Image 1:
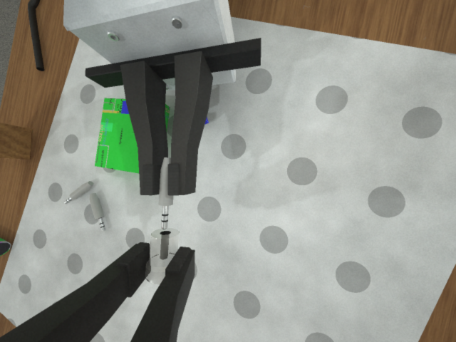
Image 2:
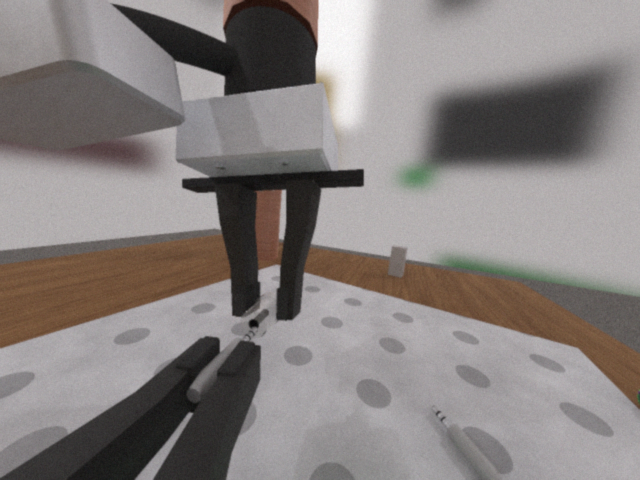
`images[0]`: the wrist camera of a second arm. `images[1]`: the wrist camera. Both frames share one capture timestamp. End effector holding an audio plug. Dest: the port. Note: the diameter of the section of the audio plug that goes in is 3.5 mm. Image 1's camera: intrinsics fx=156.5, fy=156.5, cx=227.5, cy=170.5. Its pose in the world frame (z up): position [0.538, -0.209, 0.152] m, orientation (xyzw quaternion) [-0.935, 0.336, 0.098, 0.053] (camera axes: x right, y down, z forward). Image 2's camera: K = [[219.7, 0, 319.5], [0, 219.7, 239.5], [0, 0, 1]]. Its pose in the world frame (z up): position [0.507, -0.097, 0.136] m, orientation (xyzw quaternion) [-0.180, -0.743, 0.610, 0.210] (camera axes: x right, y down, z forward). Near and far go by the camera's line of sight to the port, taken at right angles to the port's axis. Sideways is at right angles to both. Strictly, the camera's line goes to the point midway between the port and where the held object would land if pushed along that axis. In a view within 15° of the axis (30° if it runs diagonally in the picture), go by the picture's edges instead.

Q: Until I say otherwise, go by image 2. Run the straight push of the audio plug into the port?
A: Not yet. Shift the audio plug 2.4 mm to the left. Then guide it straight in.
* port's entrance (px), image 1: [165, 232]
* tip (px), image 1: [164, 228]
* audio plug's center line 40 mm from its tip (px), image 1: [168, 159]
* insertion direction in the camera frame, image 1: [-0.07, 1.00, 0.00]
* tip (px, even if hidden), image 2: [255, 329]
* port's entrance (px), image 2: [253, 324]
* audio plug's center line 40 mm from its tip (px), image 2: [195, 393]
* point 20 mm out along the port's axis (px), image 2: [230, 348]
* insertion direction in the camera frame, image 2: [0.20, -0.12, 0.97]
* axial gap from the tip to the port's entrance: 1.7 mm
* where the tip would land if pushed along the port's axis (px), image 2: [256, 327]
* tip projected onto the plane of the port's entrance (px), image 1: [164, 231]
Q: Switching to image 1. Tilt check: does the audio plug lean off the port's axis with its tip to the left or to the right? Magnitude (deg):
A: 0°
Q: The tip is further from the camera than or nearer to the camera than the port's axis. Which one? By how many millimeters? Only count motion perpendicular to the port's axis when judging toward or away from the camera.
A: further, 2.3 mm
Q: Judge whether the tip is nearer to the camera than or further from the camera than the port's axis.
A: further
